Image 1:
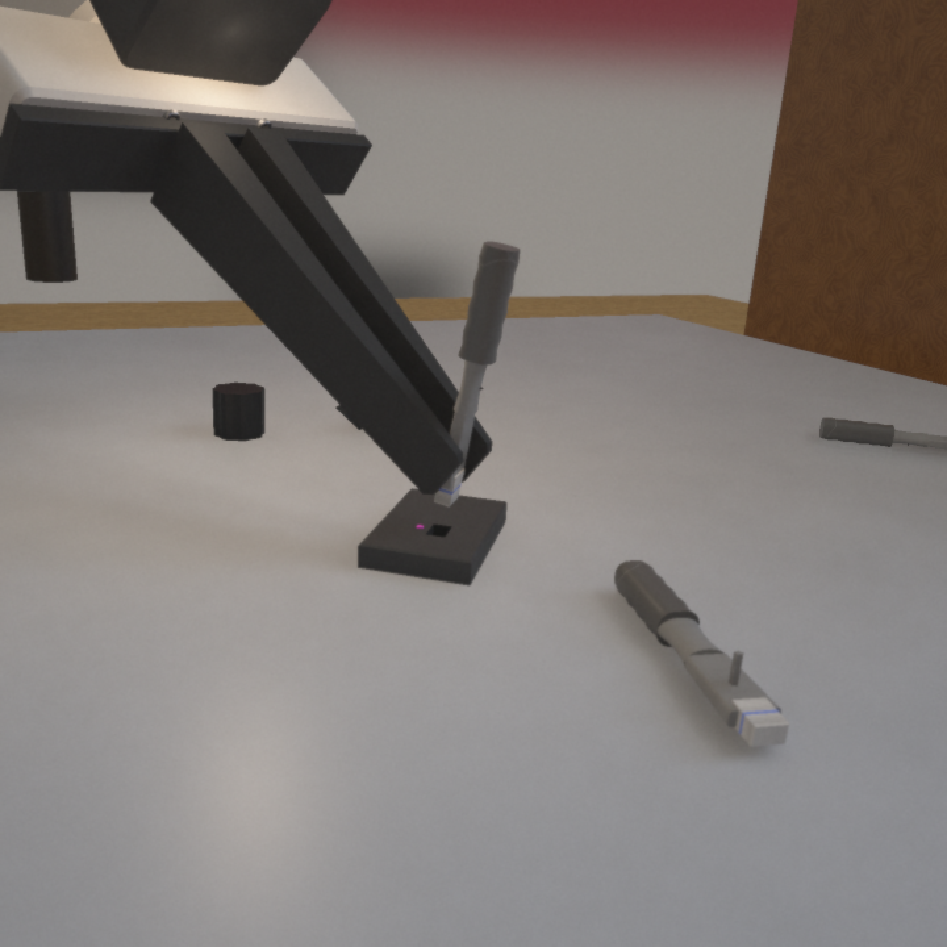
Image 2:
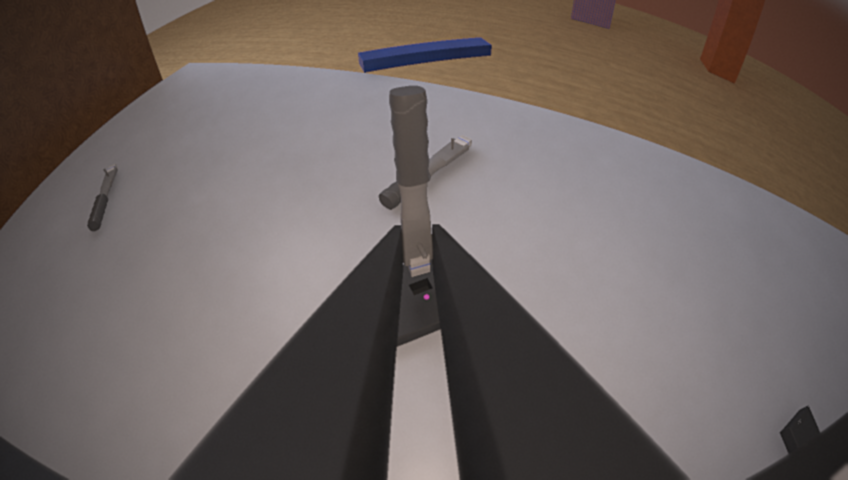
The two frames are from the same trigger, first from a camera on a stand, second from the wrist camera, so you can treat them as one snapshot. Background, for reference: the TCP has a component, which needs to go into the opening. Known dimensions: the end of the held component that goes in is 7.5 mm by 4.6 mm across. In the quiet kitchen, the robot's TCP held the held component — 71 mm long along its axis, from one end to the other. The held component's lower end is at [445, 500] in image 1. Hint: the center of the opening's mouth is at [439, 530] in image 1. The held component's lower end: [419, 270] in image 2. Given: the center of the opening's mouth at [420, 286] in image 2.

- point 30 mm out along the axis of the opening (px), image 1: [444, 428]
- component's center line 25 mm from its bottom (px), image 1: [464, 417]
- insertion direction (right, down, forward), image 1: [-0.06, 0.94, 0.32]
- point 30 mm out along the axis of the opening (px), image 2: [419, 239]
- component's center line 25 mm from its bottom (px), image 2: [415, 219]
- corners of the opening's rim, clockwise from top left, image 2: [408, 284], [427, 277], [433, 288], [413, 295]
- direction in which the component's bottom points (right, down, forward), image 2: [0.04, 0.75, 0.66]
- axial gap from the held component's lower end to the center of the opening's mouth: 9.4 mm
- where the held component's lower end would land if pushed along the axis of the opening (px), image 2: [419, 283]
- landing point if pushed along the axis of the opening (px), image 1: [444, 531]
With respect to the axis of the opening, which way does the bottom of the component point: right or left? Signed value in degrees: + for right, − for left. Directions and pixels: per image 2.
+1.4
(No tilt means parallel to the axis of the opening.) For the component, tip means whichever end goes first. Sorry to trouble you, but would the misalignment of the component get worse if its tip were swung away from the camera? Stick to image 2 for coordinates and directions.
No
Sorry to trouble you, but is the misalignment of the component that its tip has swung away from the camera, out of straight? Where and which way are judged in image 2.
No
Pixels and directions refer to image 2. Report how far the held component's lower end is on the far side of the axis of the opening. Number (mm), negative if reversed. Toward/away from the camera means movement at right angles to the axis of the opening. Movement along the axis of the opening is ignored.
+1.4
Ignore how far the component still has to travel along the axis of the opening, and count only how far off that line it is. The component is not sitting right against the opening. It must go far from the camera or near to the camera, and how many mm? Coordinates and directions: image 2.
Near to the camera, by 1.4 mm.
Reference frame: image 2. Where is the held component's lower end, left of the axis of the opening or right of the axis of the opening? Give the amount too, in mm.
0.5 mm left
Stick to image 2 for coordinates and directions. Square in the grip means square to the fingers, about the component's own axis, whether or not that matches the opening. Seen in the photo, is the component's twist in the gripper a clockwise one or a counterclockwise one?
It's a counterclockwise twist.
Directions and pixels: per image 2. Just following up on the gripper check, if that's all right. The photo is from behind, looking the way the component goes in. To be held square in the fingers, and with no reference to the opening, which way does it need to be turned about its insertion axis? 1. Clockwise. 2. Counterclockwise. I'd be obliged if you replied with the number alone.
1
